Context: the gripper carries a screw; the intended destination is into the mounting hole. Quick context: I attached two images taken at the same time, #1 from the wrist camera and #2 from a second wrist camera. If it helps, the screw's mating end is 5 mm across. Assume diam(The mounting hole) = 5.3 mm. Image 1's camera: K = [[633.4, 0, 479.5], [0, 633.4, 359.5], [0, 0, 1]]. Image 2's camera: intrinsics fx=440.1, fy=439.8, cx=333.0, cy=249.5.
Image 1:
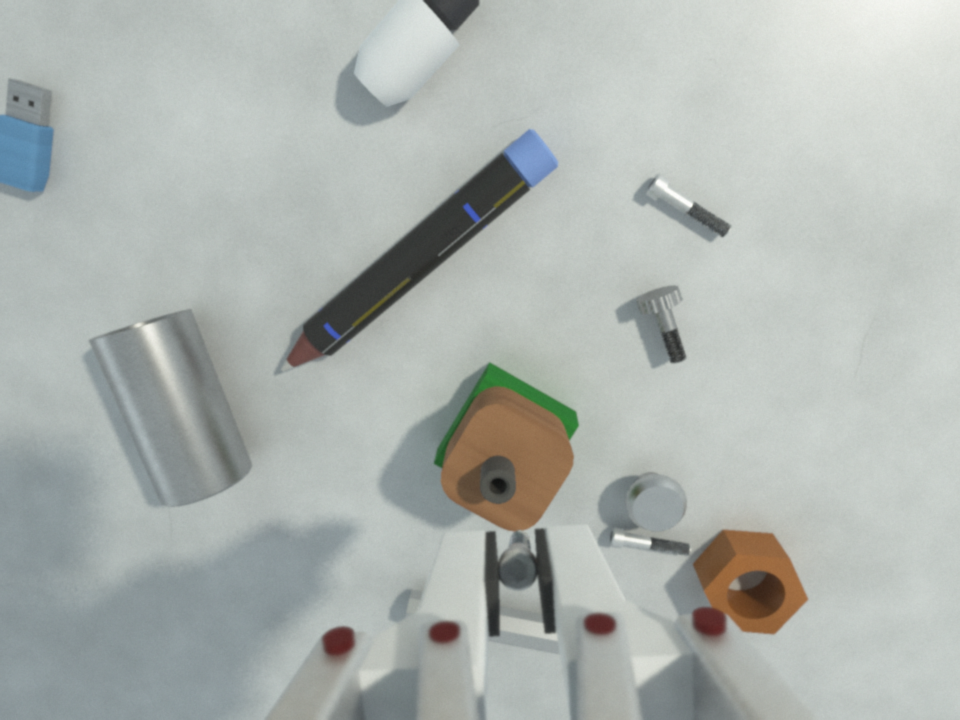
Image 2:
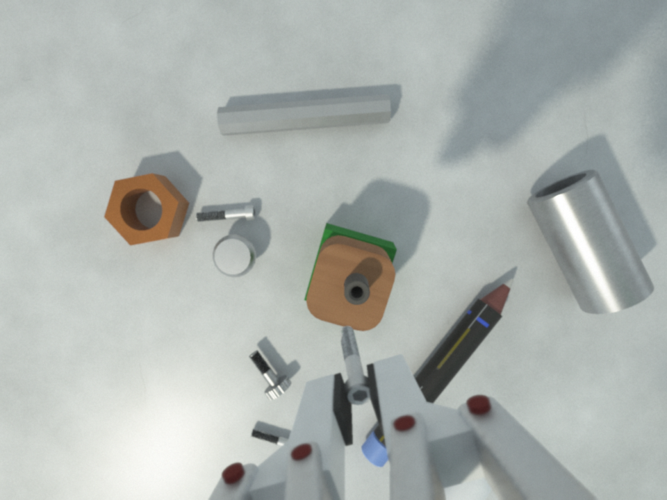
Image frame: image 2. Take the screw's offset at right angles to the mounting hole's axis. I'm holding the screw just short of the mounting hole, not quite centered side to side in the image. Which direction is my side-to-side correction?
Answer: Rightward.
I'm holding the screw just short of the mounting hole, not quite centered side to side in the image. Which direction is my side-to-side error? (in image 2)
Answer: Leftward.
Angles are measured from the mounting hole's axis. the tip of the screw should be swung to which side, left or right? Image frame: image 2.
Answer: right
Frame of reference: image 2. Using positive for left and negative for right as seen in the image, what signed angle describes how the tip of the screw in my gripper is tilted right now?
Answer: 6°
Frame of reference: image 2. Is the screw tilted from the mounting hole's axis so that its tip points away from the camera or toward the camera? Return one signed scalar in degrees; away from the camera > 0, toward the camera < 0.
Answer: -15
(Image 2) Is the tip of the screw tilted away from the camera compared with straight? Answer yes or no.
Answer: no
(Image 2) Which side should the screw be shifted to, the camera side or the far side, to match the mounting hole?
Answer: The camera side, 2 mm.
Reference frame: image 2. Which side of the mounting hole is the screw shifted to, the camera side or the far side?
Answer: The far side, 2 mm.
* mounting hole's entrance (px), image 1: (498, 487)
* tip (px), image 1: (520, 540)
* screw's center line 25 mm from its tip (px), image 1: (517, 565)
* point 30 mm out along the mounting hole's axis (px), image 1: (498, 534)
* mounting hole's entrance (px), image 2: (357, 292)
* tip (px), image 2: (346, 331)
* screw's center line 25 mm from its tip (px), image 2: (357, 384)
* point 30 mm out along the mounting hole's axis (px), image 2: (359, 317)
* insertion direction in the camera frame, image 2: [0.02, -0.19, 0.98]
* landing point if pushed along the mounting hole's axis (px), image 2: (346, 299)
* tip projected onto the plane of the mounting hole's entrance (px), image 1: (515, 482)
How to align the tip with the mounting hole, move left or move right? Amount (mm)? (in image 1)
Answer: left, 5 mm
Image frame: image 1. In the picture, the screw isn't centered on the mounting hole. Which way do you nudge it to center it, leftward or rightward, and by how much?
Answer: Leftward, 5 mm
